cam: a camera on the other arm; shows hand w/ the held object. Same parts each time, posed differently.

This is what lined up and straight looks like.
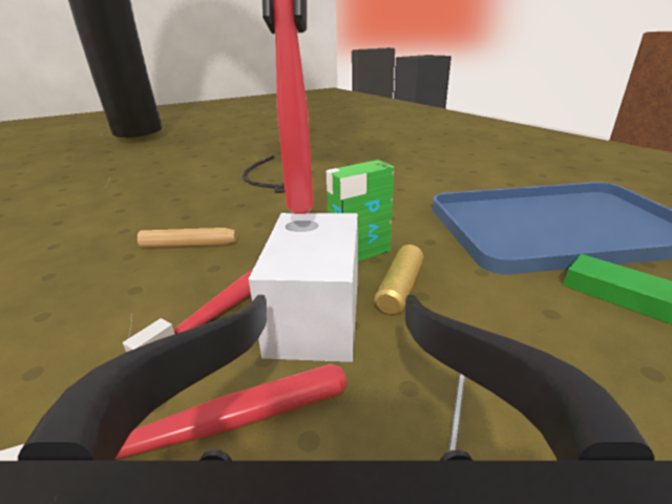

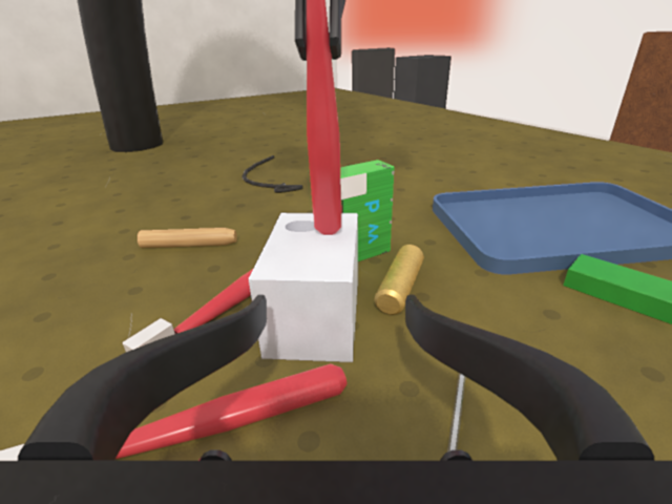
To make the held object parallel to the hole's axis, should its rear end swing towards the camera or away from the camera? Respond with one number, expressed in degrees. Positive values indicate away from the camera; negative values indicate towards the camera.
+9

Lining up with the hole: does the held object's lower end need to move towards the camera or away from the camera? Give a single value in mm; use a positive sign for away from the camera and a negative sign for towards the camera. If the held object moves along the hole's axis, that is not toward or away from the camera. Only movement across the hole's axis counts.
+10.4
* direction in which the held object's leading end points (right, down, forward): [0.03, 0.78, 0.63]

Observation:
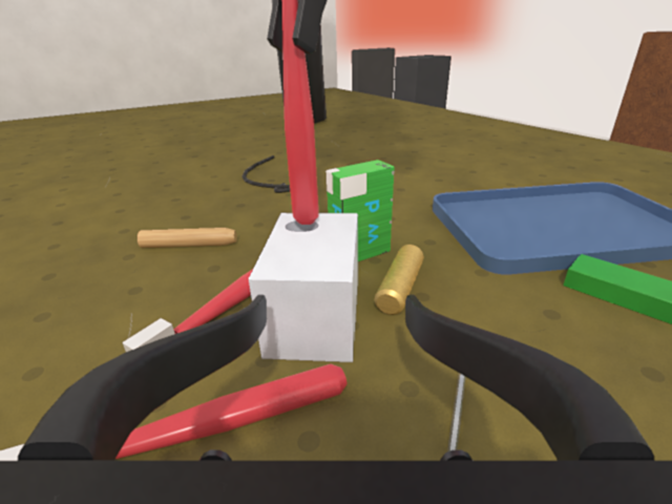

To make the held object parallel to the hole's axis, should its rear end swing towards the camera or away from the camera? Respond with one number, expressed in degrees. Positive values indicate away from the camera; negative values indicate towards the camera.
0

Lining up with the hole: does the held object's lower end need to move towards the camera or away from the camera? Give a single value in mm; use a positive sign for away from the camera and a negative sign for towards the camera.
-4.1
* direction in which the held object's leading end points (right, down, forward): [0.03, 0.87, 0.50]

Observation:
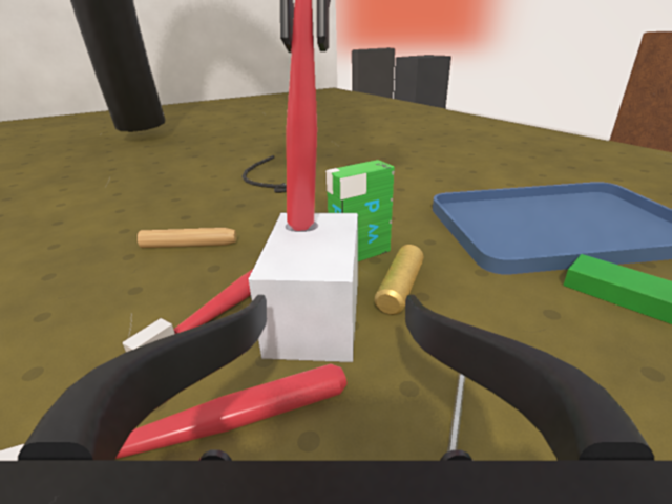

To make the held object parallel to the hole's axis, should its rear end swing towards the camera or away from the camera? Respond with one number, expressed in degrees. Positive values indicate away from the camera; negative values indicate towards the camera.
+2

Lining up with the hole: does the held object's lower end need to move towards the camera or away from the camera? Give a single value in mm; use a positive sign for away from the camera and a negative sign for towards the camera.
+5.0
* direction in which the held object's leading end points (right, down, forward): [-0.06, 0.85, 0.52]

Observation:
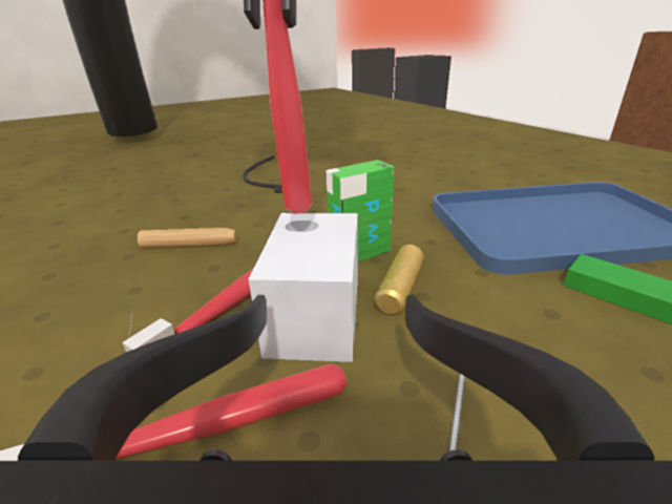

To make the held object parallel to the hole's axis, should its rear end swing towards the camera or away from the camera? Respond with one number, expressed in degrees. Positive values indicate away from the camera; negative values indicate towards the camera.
0

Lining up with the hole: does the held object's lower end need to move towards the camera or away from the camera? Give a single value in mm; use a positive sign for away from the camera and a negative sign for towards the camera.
+3.3
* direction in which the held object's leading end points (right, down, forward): [0.07, 0.87, 0.49]

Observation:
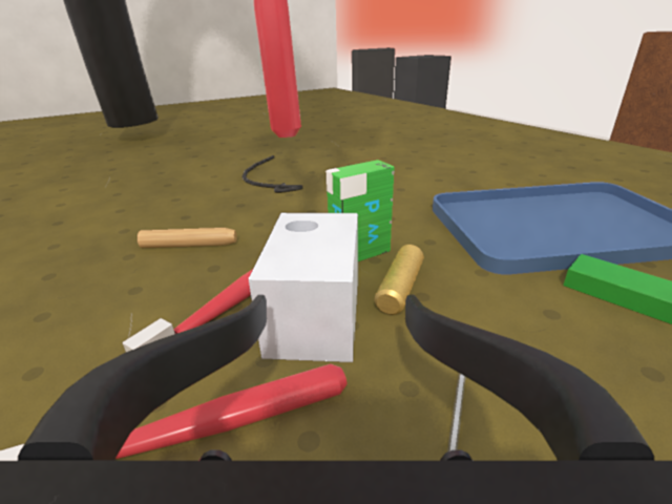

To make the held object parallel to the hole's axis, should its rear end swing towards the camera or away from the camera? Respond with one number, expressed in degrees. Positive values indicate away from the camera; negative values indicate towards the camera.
-2

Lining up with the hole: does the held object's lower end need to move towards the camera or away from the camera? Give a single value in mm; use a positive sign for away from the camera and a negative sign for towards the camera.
+0.9
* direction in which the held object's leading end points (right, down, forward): [0.07, 0.88, 0.46]

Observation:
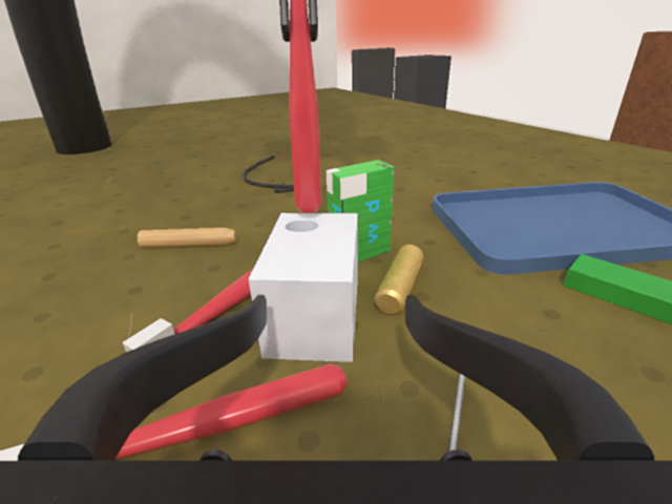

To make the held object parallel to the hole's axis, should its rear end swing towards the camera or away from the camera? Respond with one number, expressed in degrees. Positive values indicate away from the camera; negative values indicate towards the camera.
-3

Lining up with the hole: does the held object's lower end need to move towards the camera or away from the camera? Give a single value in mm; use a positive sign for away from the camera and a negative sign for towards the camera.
-8.8
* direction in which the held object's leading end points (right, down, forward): [0.01, 0.89, 0.45]
